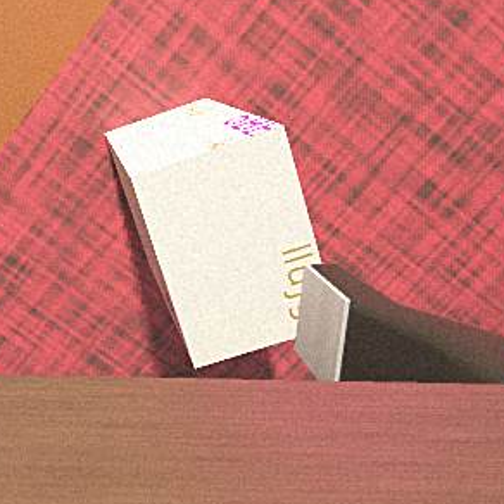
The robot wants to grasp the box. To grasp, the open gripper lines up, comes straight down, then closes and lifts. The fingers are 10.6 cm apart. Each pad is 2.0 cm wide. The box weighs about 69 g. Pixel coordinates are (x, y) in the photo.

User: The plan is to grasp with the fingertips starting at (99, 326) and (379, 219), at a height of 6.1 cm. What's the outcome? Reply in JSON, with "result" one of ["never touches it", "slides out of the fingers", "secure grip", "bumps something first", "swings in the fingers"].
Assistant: {"result": "secure grip"}
